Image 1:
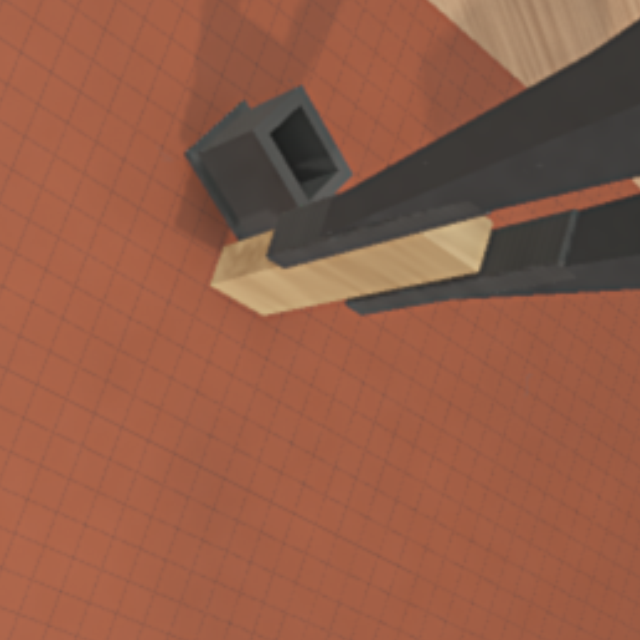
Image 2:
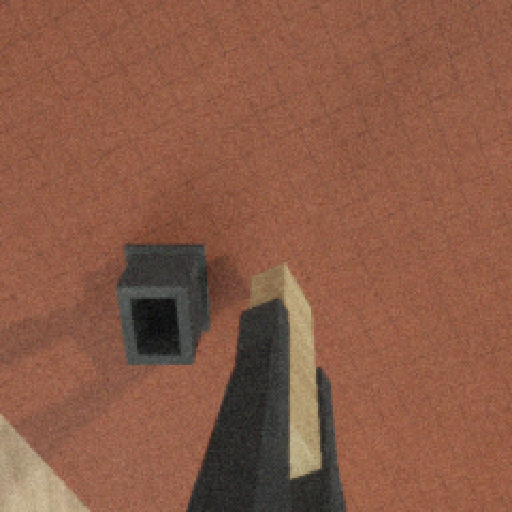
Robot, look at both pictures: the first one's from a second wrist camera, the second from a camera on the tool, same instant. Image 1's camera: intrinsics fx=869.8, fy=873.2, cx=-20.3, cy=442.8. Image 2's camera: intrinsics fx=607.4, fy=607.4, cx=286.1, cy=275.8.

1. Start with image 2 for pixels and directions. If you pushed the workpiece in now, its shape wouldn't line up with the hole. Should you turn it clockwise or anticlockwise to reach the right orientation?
Turn it clockwise.
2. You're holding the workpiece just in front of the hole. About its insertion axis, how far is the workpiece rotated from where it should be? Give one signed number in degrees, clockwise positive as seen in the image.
-27°
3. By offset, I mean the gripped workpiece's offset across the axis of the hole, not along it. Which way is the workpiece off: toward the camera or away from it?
Toward the camera, 17.7 mm.
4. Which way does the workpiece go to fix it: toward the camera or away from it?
Away from the camera, 17.7 mm.
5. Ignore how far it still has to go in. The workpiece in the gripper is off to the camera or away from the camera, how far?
To the camera, 17.7 mm.
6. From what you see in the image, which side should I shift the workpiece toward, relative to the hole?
The left
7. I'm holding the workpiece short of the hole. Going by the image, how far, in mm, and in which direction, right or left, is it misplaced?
29.9 mm, right
